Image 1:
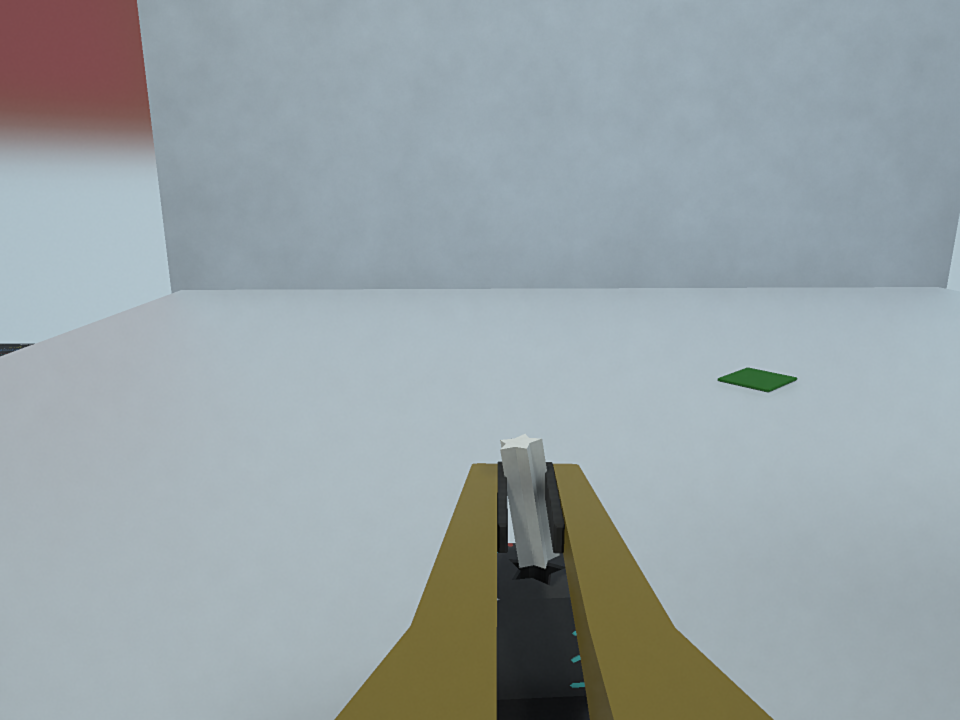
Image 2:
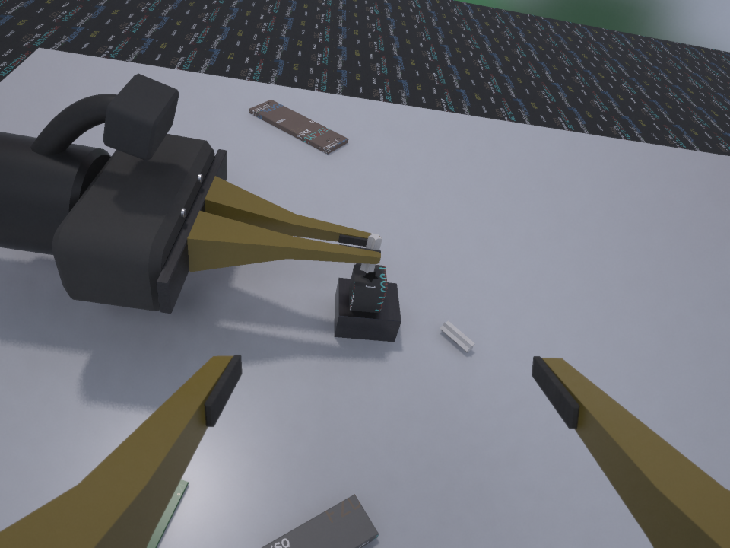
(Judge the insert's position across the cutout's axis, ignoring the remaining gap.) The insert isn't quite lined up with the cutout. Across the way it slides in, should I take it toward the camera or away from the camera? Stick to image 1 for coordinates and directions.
away

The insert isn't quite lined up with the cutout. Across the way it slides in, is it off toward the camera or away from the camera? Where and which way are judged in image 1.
toward

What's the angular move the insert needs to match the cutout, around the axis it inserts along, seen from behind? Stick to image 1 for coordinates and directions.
4.1 degrees counterclockwise

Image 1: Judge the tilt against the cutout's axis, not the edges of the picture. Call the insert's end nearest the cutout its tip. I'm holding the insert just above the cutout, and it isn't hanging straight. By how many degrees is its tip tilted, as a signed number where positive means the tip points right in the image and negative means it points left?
9.3°
